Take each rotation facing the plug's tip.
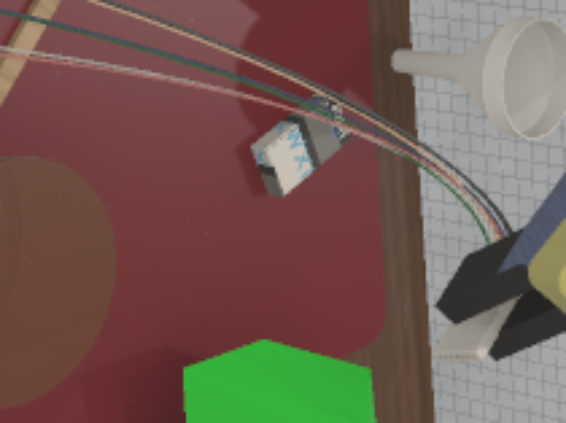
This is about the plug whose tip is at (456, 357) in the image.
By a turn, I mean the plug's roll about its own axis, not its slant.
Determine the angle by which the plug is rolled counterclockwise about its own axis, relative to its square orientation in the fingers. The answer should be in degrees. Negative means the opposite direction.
-19
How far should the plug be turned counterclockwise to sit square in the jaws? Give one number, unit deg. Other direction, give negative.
+19
